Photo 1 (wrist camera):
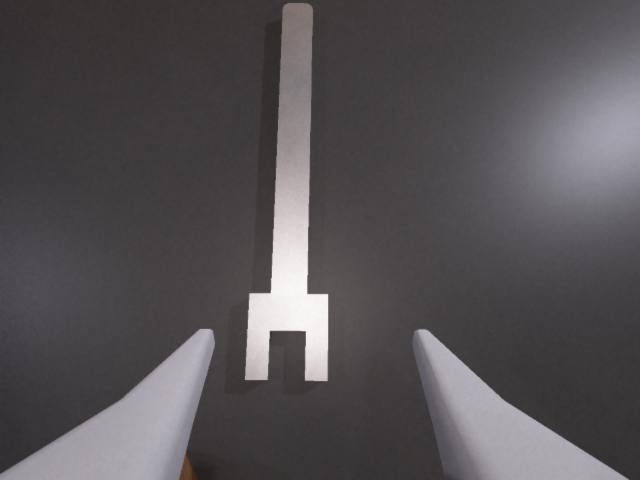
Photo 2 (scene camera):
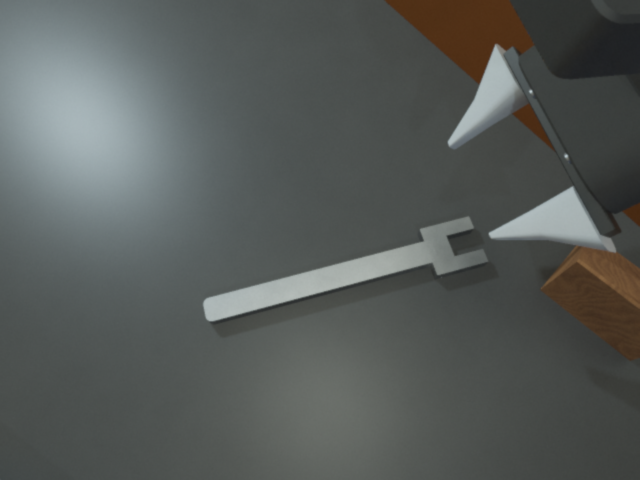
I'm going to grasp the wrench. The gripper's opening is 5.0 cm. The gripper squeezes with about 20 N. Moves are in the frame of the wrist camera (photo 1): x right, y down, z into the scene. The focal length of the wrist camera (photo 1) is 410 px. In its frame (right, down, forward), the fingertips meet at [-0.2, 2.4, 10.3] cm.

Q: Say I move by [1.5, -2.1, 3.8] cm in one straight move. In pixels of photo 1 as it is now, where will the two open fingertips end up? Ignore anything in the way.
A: [286, 250] and [432, 251]

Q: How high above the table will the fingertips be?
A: 2.6 cm

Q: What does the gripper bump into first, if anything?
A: Nothing
